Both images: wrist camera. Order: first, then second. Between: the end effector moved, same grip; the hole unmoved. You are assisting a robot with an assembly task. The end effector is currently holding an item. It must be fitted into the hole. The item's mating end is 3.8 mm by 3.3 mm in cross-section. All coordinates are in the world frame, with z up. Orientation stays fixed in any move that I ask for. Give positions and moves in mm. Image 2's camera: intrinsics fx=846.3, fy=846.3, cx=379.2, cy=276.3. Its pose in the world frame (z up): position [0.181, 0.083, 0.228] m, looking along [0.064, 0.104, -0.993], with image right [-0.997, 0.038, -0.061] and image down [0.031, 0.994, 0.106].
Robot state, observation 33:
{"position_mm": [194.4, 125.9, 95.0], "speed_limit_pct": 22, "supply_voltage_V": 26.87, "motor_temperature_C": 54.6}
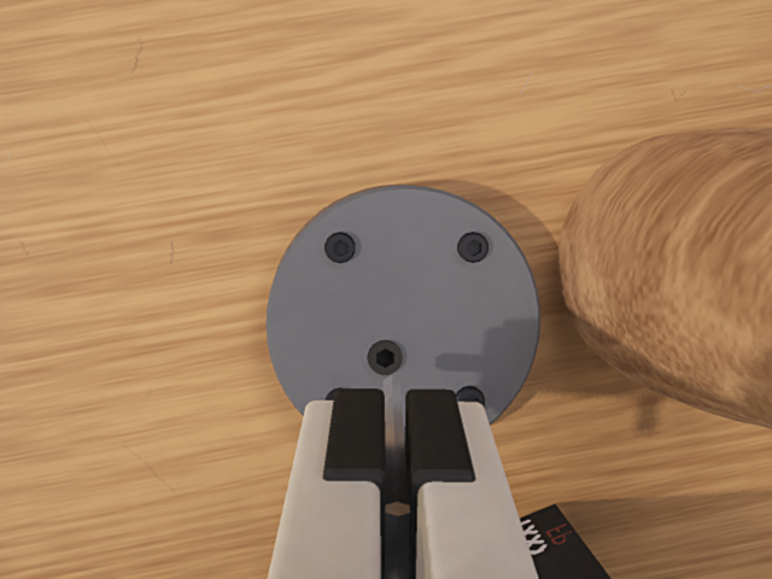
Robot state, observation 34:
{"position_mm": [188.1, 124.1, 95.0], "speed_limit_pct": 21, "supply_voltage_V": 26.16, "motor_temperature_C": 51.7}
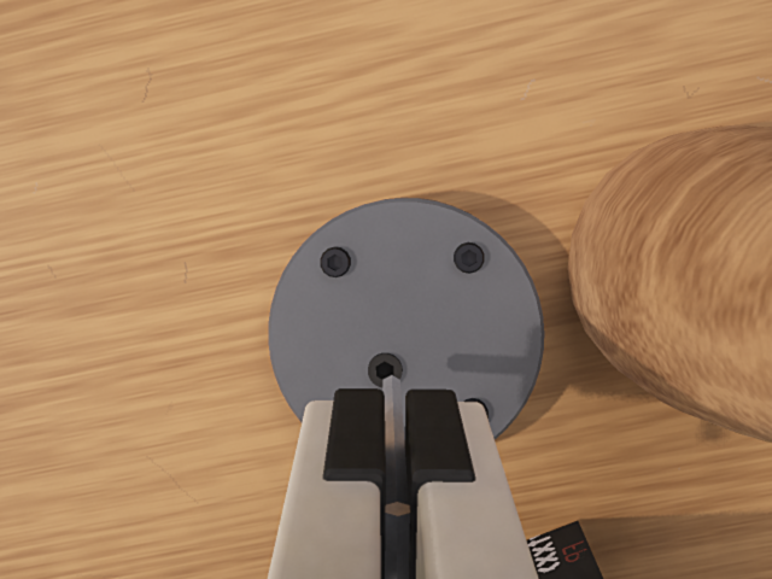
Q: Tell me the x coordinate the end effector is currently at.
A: 188.1 mm
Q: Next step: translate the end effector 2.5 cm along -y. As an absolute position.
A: [188.1, 99.1, 95.0]
